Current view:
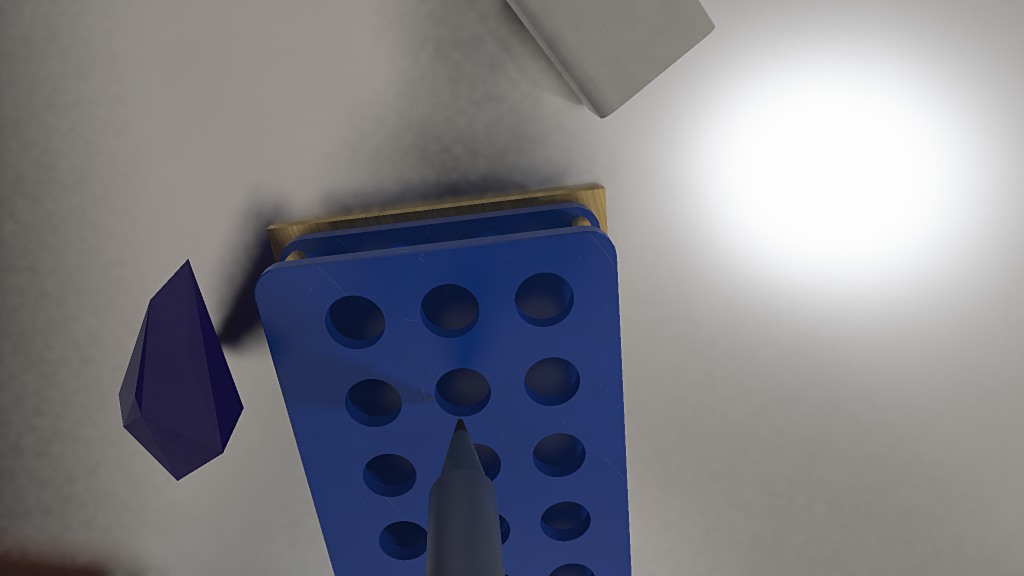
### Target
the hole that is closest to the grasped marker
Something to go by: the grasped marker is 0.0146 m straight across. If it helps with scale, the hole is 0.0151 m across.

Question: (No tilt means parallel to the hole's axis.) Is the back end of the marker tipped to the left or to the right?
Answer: right

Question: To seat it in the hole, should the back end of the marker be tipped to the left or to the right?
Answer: left

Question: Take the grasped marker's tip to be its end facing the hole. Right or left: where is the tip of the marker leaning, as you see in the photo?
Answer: left

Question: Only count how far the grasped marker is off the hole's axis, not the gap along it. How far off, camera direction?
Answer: 3.2 mm too far from the camera.
